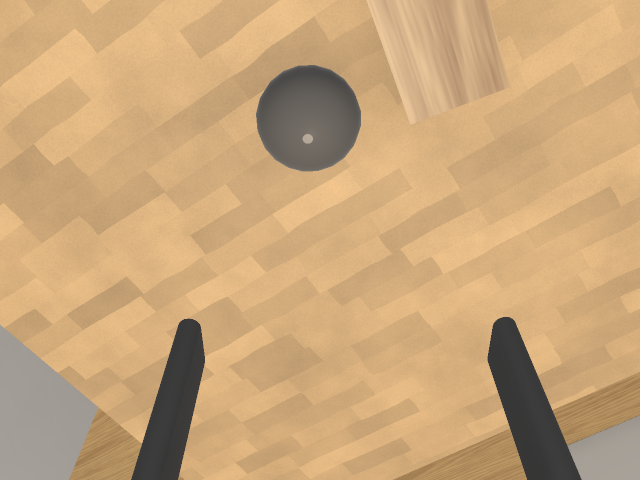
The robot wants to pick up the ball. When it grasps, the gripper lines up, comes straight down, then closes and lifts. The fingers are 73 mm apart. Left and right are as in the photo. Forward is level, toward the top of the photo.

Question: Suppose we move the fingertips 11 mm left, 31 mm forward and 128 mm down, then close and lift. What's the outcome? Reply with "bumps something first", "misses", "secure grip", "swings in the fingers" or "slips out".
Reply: slips out
